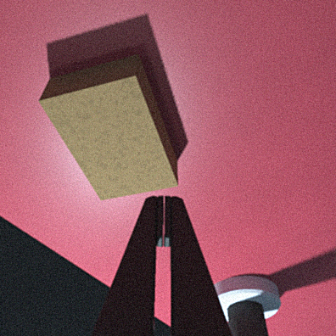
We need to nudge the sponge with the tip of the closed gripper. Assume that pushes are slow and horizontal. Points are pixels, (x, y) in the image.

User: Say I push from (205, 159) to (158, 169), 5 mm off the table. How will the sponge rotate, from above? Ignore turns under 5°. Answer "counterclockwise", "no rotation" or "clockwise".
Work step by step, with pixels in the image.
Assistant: In the image, it goes mostly left.
The center of mass is at (117, 135). Projected to the push's height, it's at (118, 128).
The push's line passes below the center of mass.
Pushing left, below the center of mass, turns it clockwise.
Answer: clockwise
